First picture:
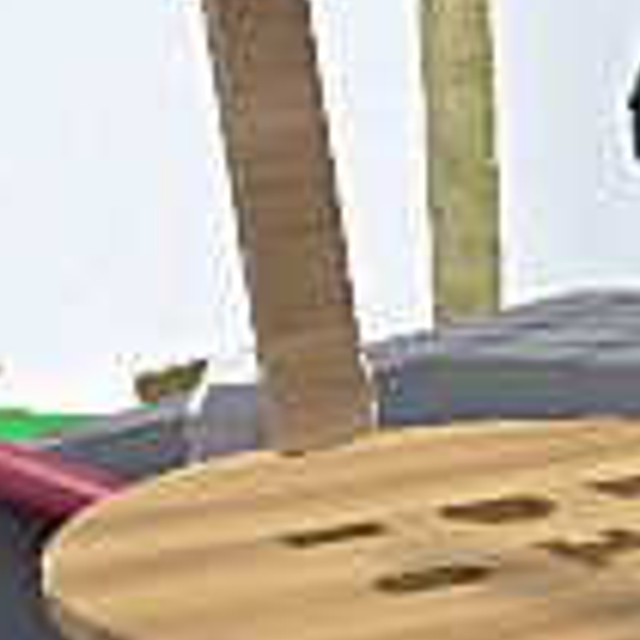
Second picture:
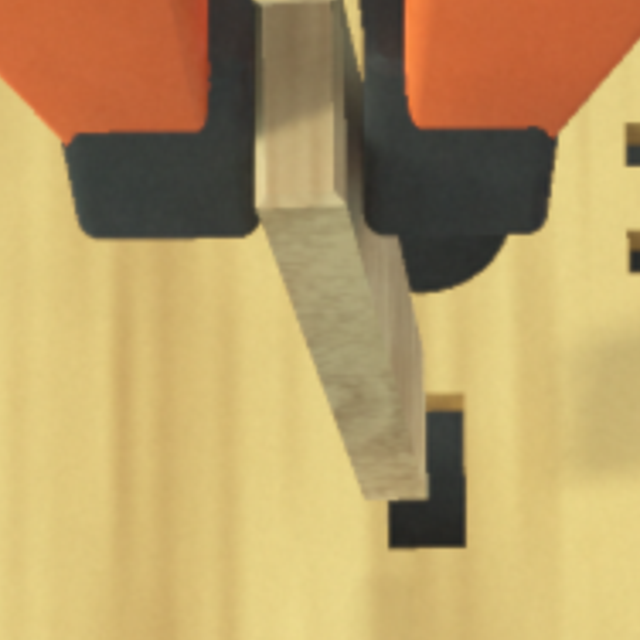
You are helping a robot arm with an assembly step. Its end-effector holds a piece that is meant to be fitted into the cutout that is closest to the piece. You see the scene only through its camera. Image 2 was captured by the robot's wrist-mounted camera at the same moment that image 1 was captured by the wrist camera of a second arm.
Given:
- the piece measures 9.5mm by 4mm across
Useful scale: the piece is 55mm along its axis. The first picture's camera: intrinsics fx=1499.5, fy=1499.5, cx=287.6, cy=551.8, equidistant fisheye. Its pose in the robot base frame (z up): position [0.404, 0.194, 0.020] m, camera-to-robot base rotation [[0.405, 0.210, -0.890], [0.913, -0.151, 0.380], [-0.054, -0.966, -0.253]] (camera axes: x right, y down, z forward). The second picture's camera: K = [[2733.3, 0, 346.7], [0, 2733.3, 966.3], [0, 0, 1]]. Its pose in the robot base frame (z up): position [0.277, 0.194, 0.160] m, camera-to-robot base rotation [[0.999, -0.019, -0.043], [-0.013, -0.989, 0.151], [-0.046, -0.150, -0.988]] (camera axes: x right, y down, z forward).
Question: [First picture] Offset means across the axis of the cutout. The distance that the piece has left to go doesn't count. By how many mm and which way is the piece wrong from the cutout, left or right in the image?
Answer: 0.8 mm left
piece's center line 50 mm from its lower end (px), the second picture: (311, 142)
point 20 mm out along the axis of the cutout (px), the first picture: (325, 331)
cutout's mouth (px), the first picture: (335, 534)
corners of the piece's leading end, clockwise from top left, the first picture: (277, 454), (355, 437), (368, 440), (290, 458)

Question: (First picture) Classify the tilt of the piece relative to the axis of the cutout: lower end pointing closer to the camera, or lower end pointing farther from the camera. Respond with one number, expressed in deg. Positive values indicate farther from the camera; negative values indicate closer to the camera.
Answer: -1

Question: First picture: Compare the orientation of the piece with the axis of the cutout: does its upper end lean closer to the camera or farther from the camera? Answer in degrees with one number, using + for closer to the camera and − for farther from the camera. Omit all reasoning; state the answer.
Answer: -1
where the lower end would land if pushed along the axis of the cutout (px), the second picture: (398, 471)
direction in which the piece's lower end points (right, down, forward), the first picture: [0.15, 0.96, 0.24]
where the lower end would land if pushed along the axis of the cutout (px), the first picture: (327, 531)
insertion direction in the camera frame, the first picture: [0.05, 0.97, 0.25]

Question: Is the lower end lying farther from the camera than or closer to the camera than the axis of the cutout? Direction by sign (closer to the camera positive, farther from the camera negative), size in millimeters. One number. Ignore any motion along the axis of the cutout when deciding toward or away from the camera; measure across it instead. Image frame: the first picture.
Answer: -1.7
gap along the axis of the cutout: 8.4 mm
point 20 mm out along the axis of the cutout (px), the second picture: (420, 360)
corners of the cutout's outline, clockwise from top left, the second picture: (385, 394), (464, 392), (467, 547), (387, 549)
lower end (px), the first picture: (323, 447)
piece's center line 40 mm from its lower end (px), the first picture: (261, 40)
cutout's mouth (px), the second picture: (425, 470)
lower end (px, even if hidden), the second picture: (394, 428)
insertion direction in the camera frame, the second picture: [0.05, 0.15, 0.99]

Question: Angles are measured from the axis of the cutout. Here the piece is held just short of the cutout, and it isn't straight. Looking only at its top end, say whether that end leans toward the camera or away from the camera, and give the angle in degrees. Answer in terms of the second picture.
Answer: Toward the camera, 5°
